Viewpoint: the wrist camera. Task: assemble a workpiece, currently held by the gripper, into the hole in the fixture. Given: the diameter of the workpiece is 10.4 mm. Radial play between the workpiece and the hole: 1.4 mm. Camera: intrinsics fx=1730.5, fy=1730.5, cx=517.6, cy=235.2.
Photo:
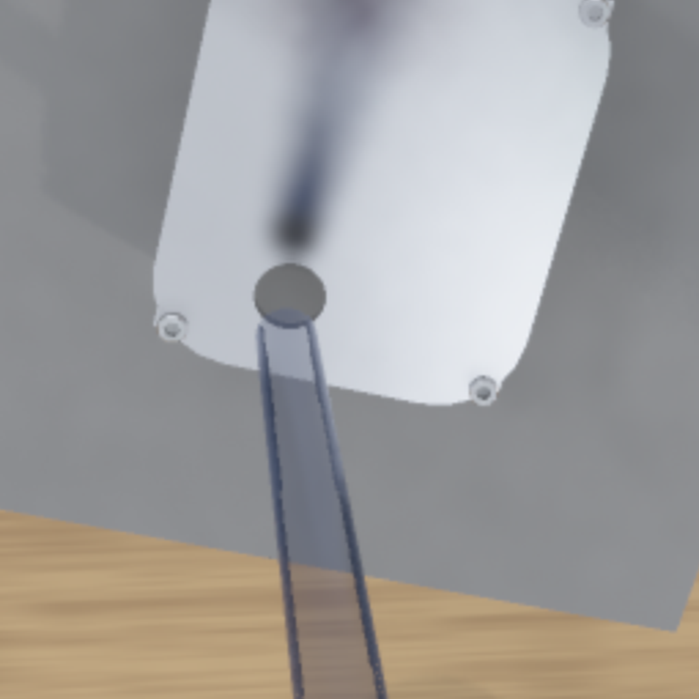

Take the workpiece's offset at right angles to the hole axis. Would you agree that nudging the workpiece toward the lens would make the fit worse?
Yes

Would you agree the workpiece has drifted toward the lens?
Yes

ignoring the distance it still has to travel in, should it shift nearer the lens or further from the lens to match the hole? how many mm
further from the lens, 3 mm

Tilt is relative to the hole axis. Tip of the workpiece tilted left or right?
Left

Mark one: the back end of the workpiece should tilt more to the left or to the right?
left

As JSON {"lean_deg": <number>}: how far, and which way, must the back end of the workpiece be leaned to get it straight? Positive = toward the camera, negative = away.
{"lean_deg": -4}

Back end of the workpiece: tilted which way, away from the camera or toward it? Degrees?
Toward the camera, 4°

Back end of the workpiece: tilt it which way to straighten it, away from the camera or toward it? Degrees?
Away from the camera, 4°
